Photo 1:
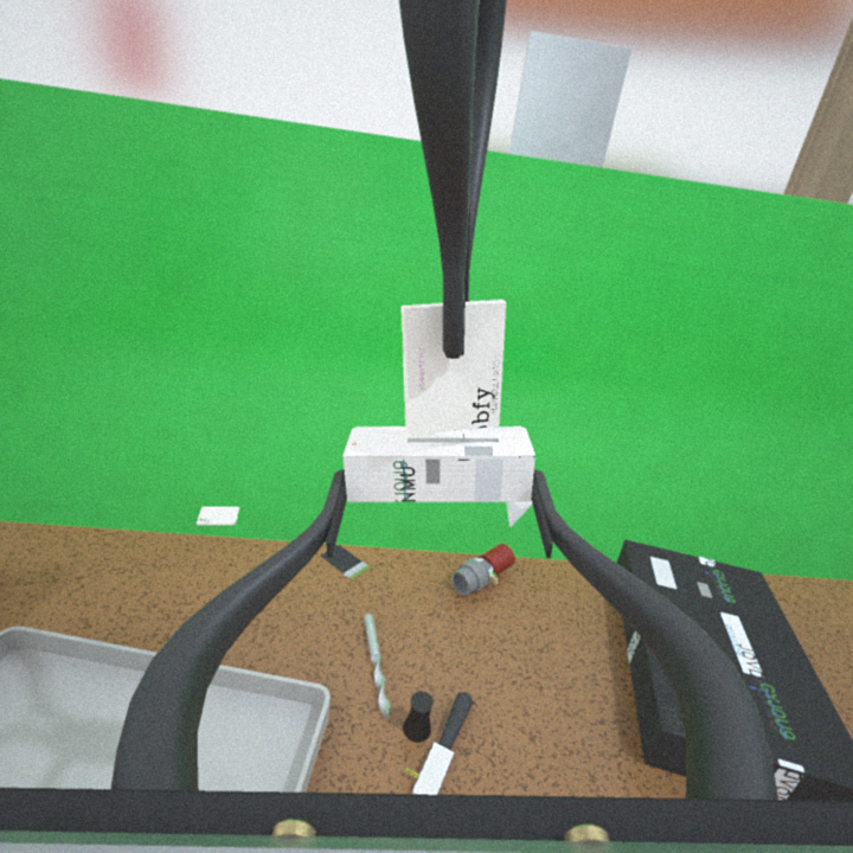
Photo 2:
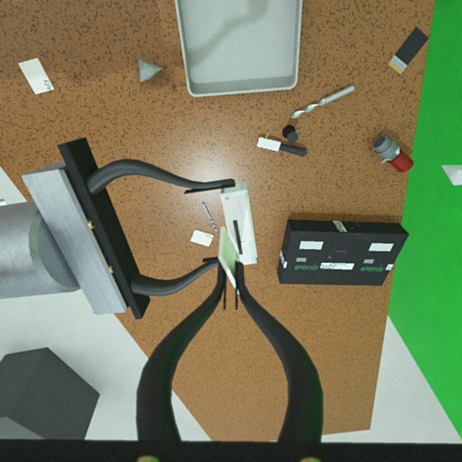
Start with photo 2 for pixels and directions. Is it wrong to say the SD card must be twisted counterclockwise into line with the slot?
Yes
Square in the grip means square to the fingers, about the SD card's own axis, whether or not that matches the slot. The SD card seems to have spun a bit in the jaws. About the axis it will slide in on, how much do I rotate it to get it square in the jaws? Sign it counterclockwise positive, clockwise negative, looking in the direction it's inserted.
-24°
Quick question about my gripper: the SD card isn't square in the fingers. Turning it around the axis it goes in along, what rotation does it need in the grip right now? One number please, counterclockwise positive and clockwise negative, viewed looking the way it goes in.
-24°
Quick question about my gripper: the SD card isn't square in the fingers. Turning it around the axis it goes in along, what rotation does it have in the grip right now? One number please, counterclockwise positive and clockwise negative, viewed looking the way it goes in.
24°
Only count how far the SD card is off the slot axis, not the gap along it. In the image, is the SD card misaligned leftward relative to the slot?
Yes
